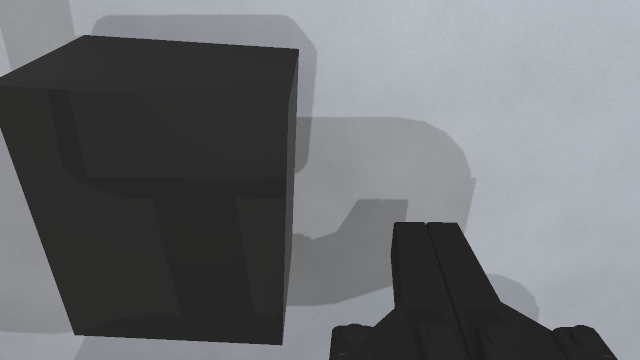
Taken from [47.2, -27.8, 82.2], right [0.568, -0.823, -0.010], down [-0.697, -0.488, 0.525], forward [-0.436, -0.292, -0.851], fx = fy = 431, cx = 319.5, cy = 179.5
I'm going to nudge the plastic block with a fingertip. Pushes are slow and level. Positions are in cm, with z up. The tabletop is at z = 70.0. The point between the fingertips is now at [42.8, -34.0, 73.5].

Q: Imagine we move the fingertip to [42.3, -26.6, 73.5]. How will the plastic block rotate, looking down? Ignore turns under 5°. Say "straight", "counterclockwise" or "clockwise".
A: counterclockwise

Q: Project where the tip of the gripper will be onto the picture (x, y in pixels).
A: [144, 100]

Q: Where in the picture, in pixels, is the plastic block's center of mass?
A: [185, 193]

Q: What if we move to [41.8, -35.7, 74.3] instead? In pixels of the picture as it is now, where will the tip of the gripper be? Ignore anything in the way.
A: [452, 310]
